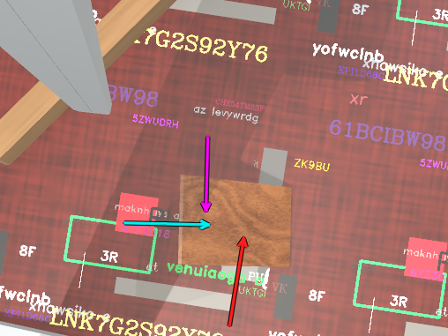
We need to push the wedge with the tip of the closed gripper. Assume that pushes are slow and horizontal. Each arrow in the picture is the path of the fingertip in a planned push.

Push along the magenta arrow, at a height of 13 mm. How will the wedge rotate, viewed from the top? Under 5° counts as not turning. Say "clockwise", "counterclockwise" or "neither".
counterclockwise
